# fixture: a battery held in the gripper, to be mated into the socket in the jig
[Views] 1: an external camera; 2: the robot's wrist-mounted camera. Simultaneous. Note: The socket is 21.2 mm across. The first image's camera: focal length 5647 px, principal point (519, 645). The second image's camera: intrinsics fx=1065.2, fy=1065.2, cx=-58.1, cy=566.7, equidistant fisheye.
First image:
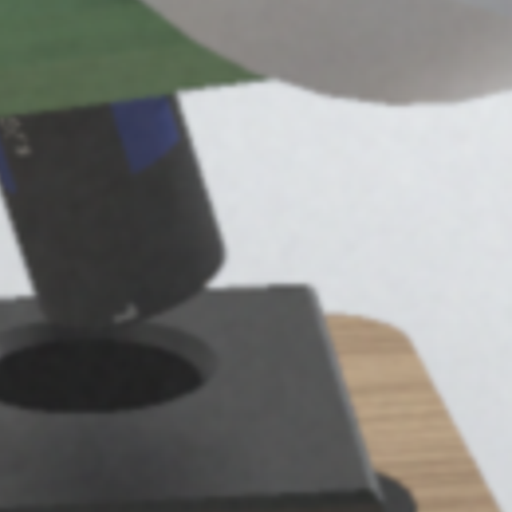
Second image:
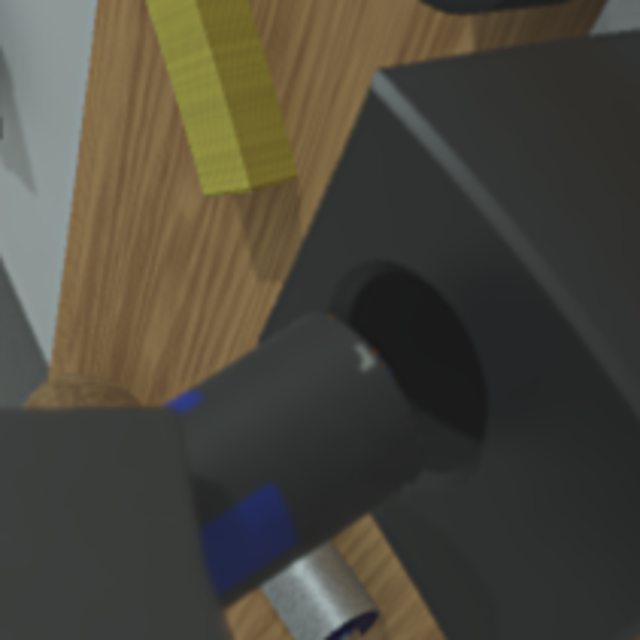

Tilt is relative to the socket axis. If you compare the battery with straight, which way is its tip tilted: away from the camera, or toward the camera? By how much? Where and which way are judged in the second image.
Toward the camera, 13 degrees

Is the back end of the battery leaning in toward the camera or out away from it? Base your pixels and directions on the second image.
away

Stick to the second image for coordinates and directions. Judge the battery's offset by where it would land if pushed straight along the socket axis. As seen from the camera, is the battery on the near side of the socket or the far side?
near

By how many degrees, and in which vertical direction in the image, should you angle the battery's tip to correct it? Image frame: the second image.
10° down

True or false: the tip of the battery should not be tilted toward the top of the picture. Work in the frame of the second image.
True

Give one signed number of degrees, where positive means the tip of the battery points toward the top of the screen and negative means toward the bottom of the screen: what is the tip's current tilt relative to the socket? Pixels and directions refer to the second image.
10
